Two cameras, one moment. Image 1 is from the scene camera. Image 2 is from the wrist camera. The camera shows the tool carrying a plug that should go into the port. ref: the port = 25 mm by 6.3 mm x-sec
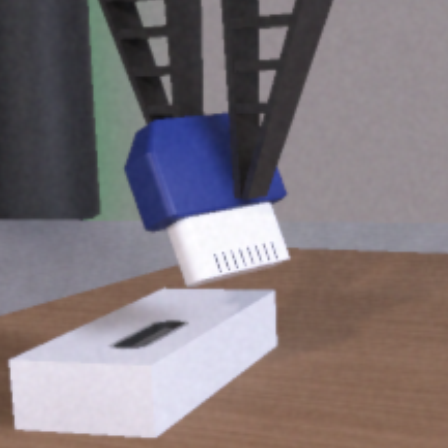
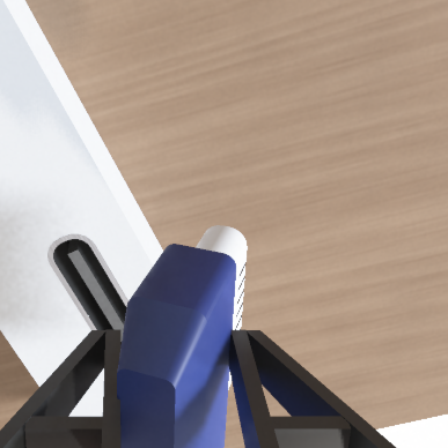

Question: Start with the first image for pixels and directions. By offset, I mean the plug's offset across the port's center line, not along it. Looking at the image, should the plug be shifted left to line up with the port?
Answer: Yes
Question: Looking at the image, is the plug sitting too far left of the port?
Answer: No
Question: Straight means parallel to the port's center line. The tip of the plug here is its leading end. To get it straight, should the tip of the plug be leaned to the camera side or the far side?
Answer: Lean it 16° to the far side.
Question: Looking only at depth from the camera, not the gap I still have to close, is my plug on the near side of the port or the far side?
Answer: It's on the near side.
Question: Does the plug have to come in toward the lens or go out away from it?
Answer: out
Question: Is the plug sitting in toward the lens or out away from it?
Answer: in
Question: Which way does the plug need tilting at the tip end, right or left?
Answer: Left
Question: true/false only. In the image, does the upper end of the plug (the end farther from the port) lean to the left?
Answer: true
